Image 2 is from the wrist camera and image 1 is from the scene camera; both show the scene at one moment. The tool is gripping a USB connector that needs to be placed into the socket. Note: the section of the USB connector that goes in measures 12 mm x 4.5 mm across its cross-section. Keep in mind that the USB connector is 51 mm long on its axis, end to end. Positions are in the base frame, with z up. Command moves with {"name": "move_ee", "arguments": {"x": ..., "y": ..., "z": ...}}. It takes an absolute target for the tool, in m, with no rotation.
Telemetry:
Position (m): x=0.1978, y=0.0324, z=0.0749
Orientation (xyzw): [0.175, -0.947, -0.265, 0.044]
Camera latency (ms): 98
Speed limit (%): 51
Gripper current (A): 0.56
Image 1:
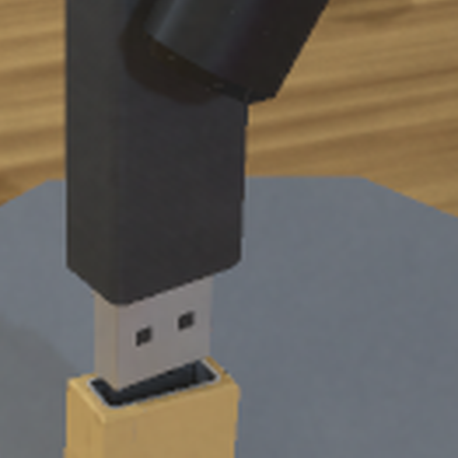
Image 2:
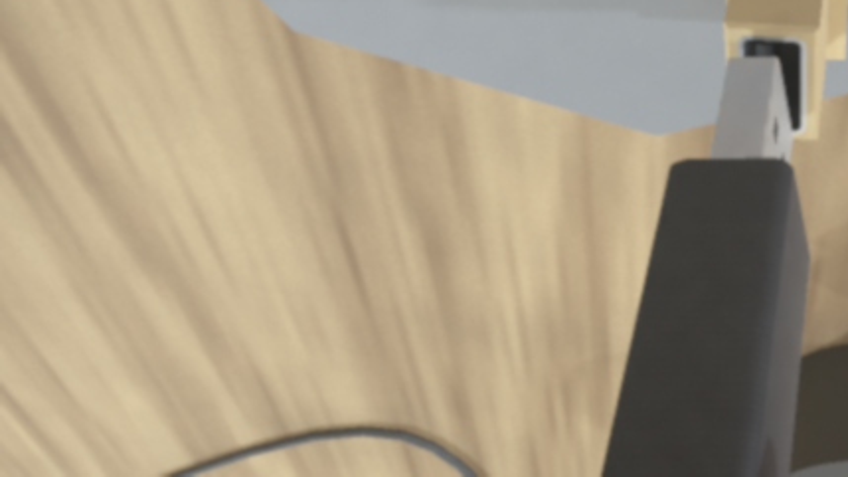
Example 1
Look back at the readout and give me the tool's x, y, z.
x=0.1978, y=0.0324, z=0.0749
